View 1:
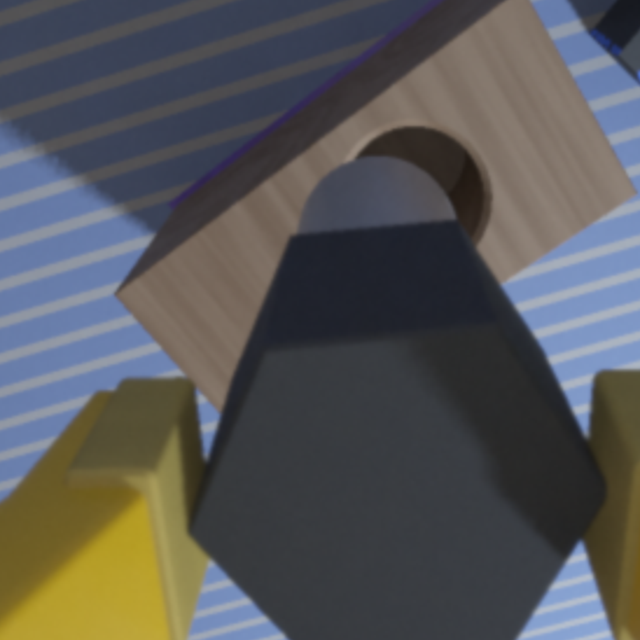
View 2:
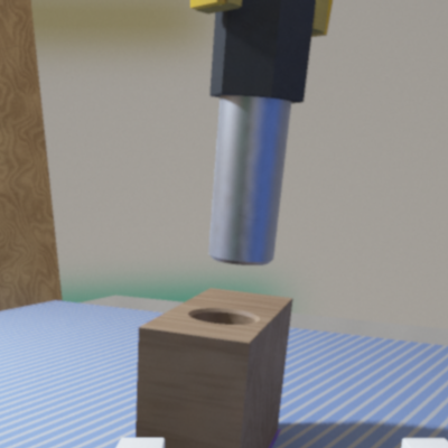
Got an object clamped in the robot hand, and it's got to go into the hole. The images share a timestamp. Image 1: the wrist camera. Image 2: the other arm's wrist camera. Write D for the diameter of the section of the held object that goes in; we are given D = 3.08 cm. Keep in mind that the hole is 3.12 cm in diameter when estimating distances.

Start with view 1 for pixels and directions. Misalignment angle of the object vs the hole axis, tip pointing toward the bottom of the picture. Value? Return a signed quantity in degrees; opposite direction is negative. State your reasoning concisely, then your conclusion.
Tip at [377, 236]
50 mm back along its center line: [383, 318]
If it were straight, that would be at [378, 328]
The difference has a component of 10.2 px toward the top of the picture
At about 6.34 px/mm, that's 10.2 / 6.34 = 1.6 mm
Its tail end leans asin(1.6 / 50) = 2° that way, so its tip points toward the bottom of the picture
So: 2
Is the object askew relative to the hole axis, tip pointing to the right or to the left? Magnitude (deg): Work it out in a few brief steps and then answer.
Tip at [377, 236]
50 mm back along its center line: [383, 318]
If it were straight, that would be at [378, 328]
The difference has a component of 5.5 px to the right
At about 6.66 px/mm, that's 5.5 / 6.66 = 0.8 mm
Its tail end leans asin(0.8 / 50) = 1° that way, so its tip points to the left
So: 1 degree left
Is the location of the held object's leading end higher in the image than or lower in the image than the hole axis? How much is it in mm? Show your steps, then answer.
Tip at [377, 236], hole at [413, 202]
Gap along the axis ≈ 26.1 mm
Pushed straight in, it lands at [377, 203]
Its miss has a component of 1.0 px toward the bottom of the picture
Scale that way ≈ 4.66 px/mm
Offset = 1.0 / 4.66 = 0.2 mm
So: 0.2 mm lower
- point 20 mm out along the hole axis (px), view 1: [417, 226]
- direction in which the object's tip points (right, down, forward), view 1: [-0.05, -0.48, 0.88]
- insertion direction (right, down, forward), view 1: [-0.03, -0.51, 0.86]
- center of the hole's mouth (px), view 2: [224, 316]
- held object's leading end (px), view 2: [240, 260]
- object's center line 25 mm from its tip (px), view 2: [245, 204]
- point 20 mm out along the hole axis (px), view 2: [227, 273]
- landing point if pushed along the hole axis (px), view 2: [236, 314]
